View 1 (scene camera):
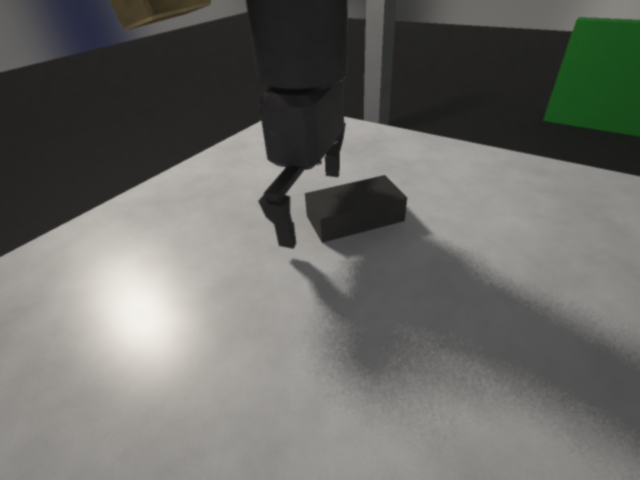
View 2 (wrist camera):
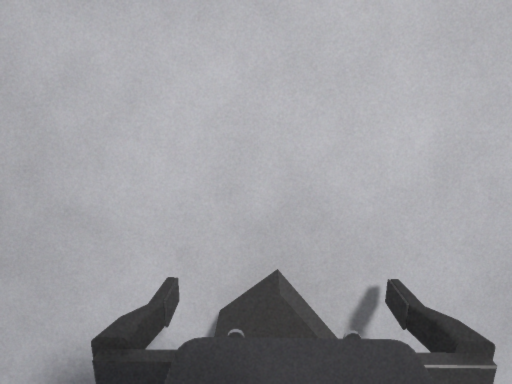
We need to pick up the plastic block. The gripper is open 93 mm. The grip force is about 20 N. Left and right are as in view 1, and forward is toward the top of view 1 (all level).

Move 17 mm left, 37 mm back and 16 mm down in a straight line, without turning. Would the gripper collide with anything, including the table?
Yes.
